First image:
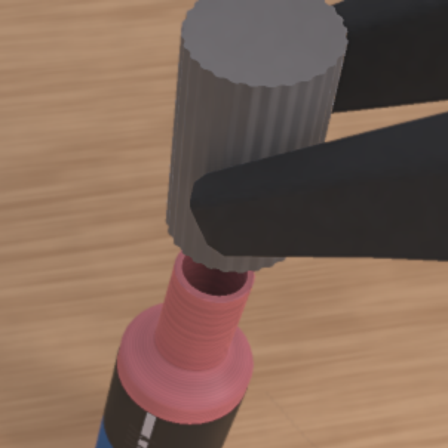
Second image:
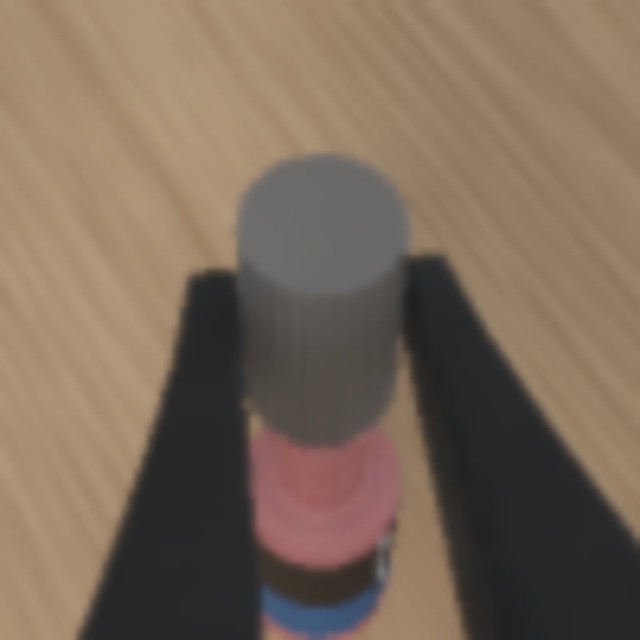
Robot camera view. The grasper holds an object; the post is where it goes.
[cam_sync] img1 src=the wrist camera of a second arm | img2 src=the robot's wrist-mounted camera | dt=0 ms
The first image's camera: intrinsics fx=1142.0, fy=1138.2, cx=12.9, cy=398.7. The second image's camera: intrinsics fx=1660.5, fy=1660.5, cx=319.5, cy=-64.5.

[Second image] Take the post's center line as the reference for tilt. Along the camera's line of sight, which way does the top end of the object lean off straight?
Away from the camera
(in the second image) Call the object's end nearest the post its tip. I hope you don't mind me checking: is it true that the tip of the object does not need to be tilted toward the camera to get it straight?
Yes
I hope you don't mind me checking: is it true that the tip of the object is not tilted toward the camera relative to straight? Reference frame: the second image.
No
